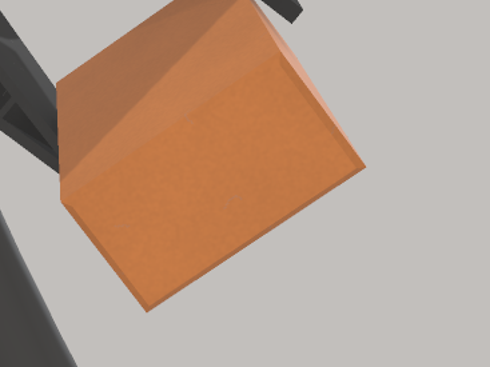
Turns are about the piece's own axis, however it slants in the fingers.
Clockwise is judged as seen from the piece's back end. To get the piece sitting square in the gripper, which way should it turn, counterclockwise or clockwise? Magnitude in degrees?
Clockwise, 14 deg
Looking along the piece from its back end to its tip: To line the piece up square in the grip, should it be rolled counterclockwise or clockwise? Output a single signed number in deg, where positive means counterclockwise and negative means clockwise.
-14
